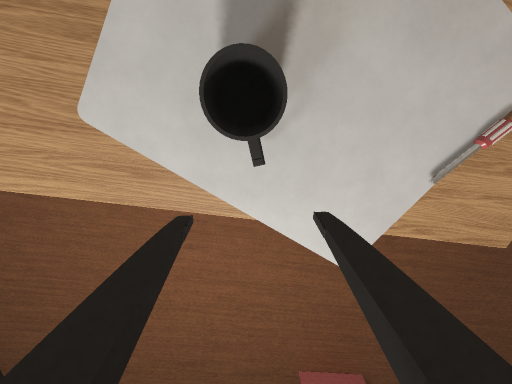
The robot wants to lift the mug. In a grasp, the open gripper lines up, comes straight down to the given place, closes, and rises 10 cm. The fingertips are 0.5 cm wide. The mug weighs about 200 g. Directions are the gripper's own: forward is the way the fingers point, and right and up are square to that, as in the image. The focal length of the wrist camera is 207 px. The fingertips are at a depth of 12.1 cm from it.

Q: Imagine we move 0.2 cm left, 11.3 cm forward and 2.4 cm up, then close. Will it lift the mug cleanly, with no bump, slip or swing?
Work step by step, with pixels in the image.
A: Open fingertips: (215, 144) and (282, 142)
Their height above the table: 5.4 cm
Way in: clear.
The fingers overlap it by 2.5 cm from their tips.
Width at the pads: 1.2 cm
Once gripped, the pads press on it about 5° from head-on.
Weight: about 200 g
Center of mass: (246, 104), 3.8 cm horizontally from the middle of where it's gripped
The pads can hold that.
Answer: Yes
